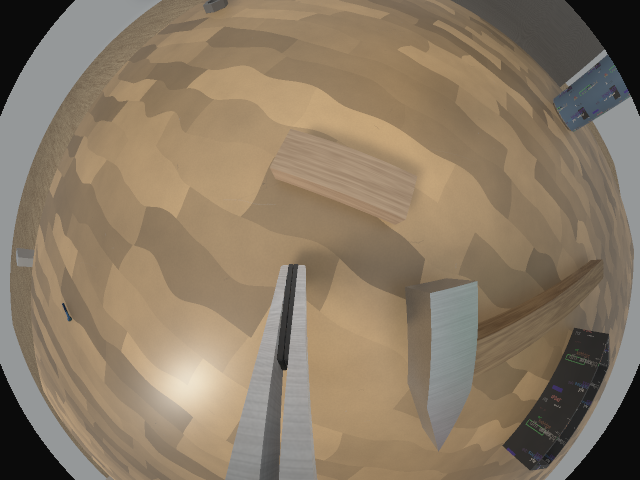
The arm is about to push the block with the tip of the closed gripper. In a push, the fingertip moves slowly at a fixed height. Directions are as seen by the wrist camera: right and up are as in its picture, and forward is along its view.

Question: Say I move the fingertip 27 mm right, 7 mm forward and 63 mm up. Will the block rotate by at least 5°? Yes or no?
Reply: Yes
